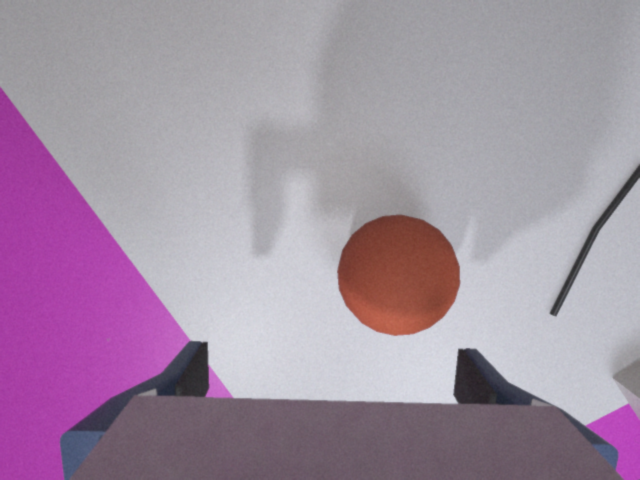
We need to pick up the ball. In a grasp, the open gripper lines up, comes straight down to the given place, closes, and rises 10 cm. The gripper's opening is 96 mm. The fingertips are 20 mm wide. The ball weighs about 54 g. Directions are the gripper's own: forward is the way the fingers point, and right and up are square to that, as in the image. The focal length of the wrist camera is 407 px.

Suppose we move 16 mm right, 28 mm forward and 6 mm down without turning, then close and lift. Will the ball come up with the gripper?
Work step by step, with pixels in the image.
Open fingertips: (260, 345) and (468, 351)
Their height above the table: 37 mm
Way in: clear.
The fingers overlap it by 6 mm from their tips.
They only catch its edge, so the first finger pushes it aside.
Answer: No
